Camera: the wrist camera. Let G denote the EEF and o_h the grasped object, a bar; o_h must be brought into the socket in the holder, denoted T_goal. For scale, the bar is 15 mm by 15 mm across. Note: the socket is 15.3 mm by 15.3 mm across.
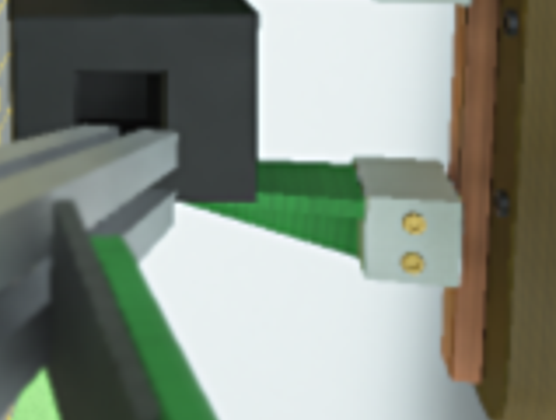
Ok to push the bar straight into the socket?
Not yet. Tilt the bar's back end 8 deg right and 20 deg to the far side, pivoting on its tip. Roll it 2 deg counterclockwise, as seen from its back end. Move the bar 1.8 mm right and 0.7 mm to the far side. Then slide it straight in.

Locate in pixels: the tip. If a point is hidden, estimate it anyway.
x=129, y=174

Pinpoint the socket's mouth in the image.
x=120, y=113

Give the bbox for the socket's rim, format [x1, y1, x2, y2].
[78, 74, 161, 152]

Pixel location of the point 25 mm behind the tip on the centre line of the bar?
x=106, y=187

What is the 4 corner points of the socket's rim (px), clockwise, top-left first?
x=78, y=75, x=161, y=74, x=161, y=152, x=79, y=151

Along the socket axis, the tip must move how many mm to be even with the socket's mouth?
31.9 mm

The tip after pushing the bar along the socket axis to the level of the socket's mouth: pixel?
x=109, y=112

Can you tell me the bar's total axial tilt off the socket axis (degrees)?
21
